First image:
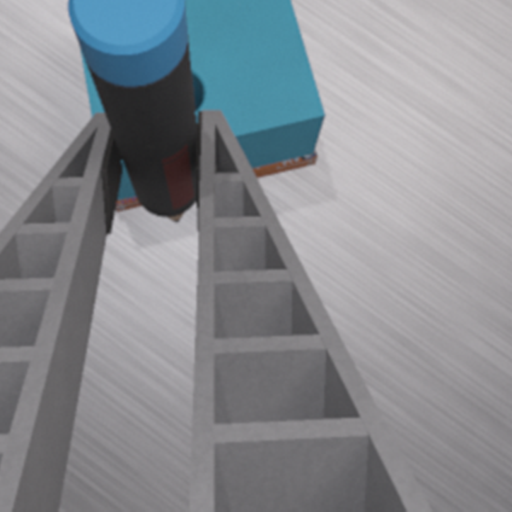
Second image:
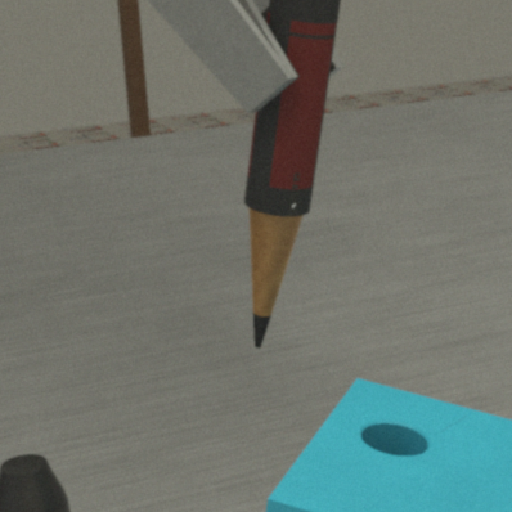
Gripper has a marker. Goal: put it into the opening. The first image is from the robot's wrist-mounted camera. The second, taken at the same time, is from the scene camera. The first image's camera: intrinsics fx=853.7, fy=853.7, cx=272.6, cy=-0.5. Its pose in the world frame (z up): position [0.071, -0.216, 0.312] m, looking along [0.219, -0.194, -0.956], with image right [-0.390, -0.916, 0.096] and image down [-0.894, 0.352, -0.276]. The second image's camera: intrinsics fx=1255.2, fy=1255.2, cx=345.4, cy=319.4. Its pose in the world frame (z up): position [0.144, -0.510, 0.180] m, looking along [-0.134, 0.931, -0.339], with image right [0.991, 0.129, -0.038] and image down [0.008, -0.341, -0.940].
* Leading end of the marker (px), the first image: [176, 219]
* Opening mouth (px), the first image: [177, 93]
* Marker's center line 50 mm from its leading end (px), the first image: [165, 169]
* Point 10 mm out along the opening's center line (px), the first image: [175, 81]
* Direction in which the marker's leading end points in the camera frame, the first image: [-0.05, 0.46, 0.89]
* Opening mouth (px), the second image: [395, 437]
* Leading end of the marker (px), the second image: [257, 346]
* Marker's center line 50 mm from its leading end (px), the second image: [283, 158]
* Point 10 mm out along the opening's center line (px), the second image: [401, 401]
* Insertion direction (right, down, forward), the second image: [-0.15, 0.91, 0.39]
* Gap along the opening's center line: 10.4 mm
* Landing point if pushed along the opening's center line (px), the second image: [252, 382]
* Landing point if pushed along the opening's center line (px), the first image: [178, 228]
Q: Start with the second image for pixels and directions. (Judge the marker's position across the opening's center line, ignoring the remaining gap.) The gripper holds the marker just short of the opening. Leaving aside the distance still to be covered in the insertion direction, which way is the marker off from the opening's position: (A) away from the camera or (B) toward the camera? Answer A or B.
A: A
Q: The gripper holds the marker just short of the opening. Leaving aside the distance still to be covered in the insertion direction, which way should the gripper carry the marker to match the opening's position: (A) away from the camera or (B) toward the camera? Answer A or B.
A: B
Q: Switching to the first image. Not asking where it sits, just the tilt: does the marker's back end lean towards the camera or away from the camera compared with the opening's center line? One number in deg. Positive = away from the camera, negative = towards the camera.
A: 0.0
